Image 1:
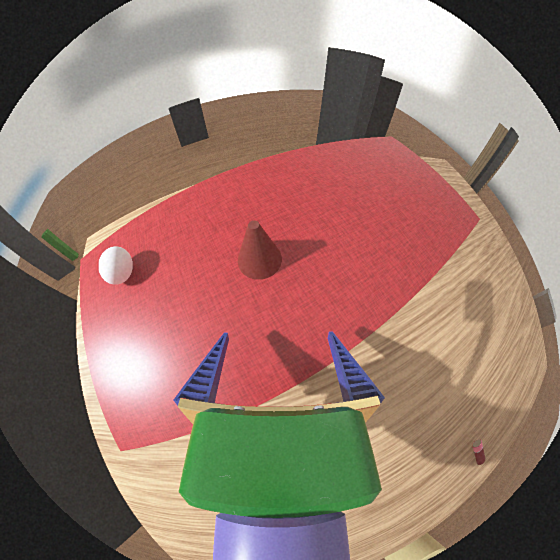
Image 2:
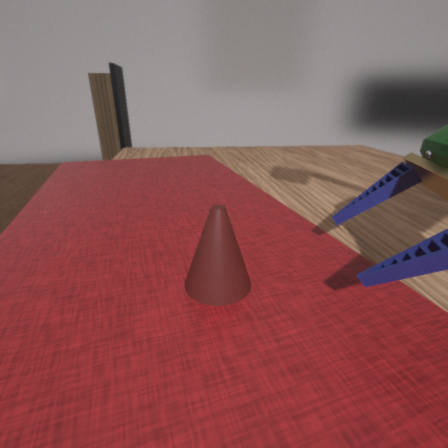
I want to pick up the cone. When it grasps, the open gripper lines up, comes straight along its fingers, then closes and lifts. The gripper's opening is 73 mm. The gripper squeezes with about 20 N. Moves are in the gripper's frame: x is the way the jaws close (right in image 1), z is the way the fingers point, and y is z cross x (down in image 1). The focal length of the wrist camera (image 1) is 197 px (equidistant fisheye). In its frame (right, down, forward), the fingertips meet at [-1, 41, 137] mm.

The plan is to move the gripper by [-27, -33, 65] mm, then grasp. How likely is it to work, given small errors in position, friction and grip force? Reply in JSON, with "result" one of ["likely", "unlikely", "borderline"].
{"result": "borderline"}

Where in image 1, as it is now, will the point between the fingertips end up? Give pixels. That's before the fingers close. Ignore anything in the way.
[248, 260]

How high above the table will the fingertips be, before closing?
11 mm

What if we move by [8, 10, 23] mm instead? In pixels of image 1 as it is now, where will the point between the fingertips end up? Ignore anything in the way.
[287, 326]

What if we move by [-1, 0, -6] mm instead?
[276, 342]
